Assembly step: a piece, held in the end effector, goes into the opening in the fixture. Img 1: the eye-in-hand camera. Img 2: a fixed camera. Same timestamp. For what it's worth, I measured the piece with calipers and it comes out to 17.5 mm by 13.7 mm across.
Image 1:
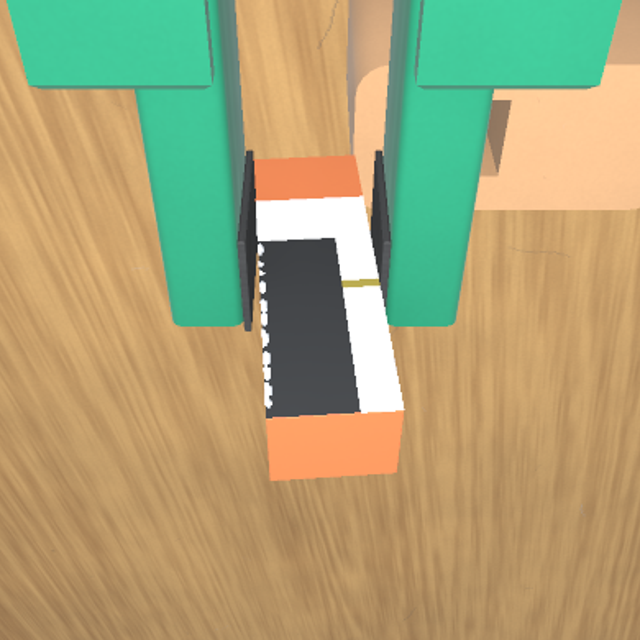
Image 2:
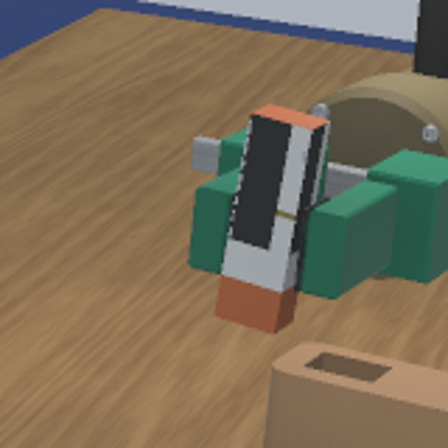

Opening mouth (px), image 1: [450, 139]
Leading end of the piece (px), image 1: [304, 189]
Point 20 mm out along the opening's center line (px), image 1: [463, 207]
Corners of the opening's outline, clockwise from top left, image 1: [398, 100], [511, 100], [497, 176], [392, 176]
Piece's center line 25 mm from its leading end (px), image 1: [315, 284]
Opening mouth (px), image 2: [348, 367]
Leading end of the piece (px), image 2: [253, 319]
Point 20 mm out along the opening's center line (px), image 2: [356, 295]
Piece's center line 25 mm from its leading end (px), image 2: [269, 231]
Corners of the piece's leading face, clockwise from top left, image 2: [213, 316], [233, 303], [292, 322], [273, 335]
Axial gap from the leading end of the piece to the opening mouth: 8.6 mm
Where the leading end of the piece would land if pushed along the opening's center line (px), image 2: [250, 349]
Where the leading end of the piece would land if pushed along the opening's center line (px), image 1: [305, 161]
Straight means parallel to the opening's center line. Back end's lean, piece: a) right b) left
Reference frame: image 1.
a
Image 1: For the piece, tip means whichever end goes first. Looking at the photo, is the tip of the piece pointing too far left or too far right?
It's pointing too far left.
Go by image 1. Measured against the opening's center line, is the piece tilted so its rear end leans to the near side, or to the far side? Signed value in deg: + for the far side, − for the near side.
1
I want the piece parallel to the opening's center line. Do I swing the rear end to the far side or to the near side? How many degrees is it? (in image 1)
Near side, 1°
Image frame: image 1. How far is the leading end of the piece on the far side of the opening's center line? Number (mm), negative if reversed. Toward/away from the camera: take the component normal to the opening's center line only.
1.3
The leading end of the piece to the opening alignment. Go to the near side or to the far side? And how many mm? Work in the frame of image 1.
Near side, 1.3 mm
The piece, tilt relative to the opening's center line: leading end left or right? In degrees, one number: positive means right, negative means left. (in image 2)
-4
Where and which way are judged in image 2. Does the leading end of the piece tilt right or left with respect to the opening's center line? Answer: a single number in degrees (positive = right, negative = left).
-4
